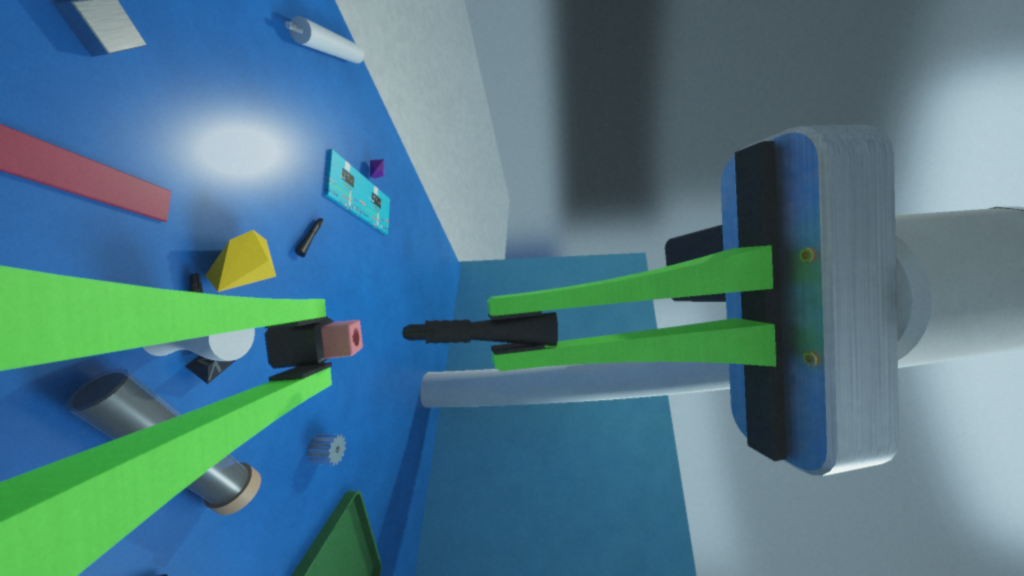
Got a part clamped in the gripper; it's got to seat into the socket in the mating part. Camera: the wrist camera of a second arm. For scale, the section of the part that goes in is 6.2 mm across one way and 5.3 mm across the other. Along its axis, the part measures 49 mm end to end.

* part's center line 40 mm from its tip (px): [528, 329]
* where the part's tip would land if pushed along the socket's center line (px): [356, 337]
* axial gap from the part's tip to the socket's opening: 14.7 mm
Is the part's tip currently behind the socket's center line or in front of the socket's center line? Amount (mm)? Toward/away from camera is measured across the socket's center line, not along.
in front, 0.2 mm
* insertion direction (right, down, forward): [-0.99, 0.09, -0.10]
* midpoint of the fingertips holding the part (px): [491, 333]
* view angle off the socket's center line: 73°
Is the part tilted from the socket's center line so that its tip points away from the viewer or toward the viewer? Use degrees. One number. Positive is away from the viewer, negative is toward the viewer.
1
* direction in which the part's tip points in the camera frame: [-1.00, 0.02, -0.07]
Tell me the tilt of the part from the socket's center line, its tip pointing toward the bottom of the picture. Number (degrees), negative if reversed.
-4
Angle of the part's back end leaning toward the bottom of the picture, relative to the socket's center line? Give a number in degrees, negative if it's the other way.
4
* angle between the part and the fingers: 7°
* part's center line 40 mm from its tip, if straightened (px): [527, 320]
